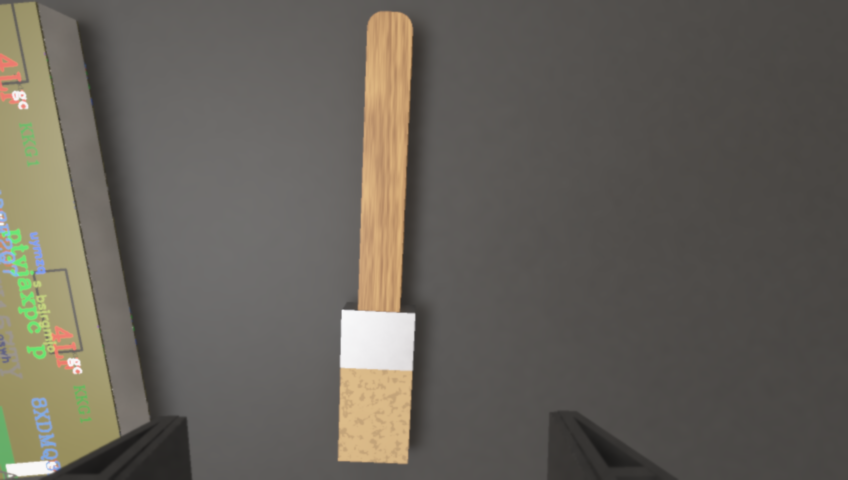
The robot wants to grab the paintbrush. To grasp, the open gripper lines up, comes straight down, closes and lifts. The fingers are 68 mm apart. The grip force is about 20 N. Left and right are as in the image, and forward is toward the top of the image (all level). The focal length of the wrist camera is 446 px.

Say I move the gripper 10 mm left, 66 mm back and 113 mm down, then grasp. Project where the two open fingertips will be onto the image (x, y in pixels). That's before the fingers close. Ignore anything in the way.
(304, 438) and (451, 436)

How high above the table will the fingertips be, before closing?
8 mm

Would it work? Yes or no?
Yes
